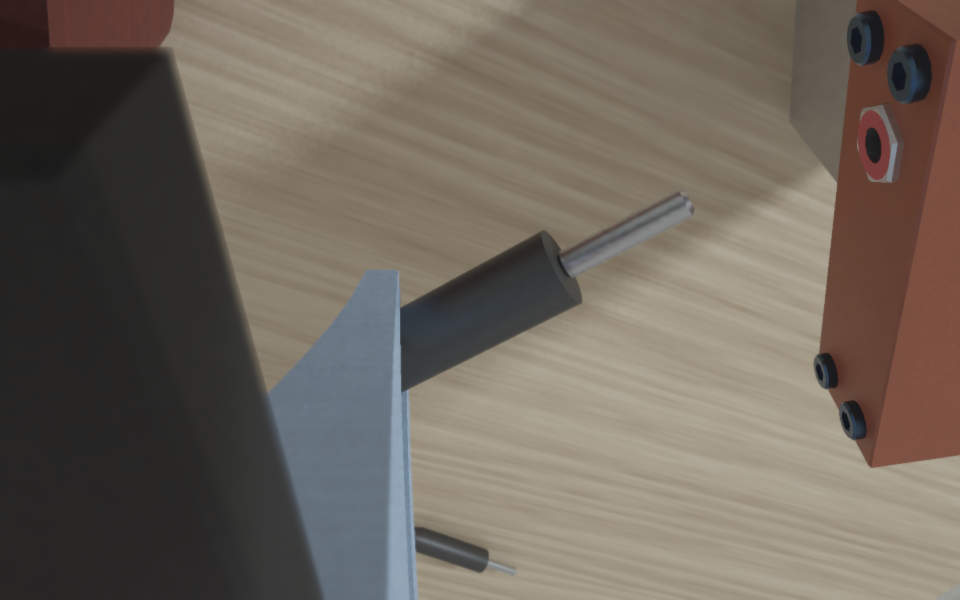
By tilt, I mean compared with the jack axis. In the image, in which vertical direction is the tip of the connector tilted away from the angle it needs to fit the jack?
Up

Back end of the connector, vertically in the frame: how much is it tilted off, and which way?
17°, down

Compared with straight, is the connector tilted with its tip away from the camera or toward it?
It's tilted with its tip toward the camera.

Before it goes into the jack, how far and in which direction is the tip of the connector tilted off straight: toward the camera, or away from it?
10° toward the camera

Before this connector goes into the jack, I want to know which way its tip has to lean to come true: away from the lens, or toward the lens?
Away from the lens

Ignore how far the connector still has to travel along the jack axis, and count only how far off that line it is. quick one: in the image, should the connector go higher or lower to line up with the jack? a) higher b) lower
a

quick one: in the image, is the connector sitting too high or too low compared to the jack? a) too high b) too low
b

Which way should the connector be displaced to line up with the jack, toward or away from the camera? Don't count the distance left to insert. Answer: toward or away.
away
